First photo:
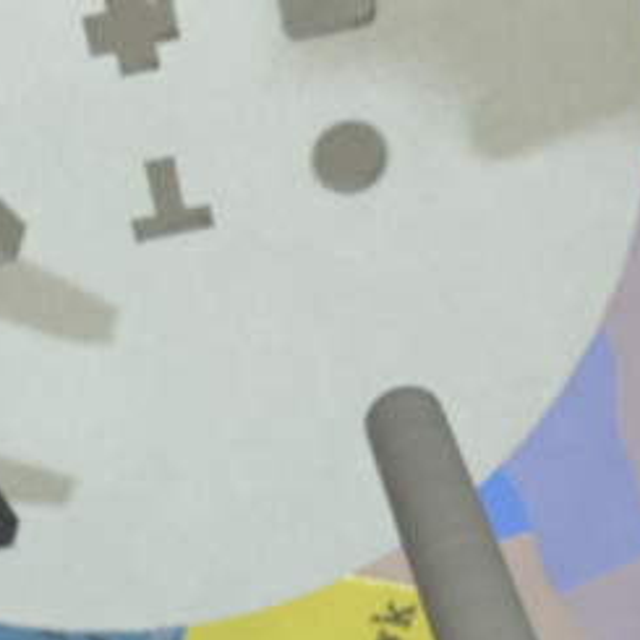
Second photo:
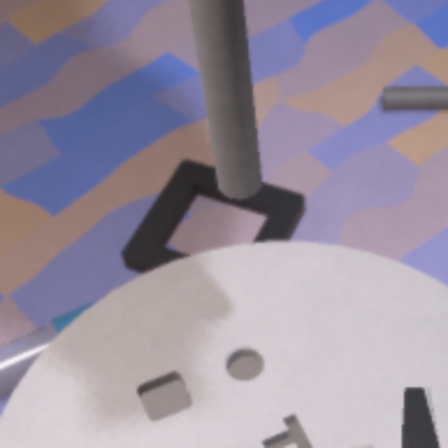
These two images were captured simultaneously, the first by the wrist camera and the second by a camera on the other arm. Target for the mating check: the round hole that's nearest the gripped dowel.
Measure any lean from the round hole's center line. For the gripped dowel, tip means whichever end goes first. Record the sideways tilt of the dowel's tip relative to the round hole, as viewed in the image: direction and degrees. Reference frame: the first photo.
Left, 3°

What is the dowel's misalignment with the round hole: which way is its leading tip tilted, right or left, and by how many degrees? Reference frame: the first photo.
Left, 3 degrees

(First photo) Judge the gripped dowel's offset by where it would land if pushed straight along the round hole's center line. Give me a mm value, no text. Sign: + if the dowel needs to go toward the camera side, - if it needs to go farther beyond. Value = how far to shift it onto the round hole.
3.8

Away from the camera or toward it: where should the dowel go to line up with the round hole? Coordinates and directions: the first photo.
Toward it

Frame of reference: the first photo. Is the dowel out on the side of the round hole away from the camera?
Yes

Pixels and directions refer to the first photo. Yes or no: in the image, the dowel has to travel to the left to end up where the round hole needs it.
No

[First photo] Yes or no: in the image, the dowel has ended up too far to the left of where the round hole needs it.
Yes

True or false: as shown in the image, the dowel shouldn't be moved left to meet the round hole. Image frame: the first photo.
True
